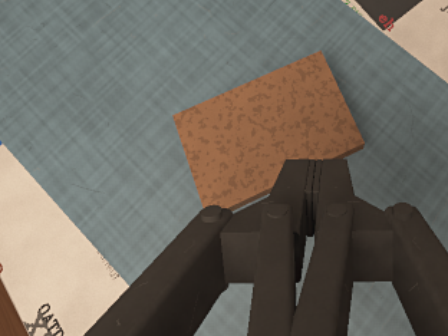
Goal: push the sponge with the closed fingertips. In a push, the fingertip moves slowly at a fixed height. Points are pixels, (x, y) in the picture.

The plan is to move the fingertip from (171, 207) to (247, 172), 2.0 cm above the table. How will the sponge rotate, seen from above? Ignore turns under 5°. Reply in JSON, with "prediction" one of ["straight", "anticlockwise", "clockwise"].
{"prediction": "anticlockwise"}
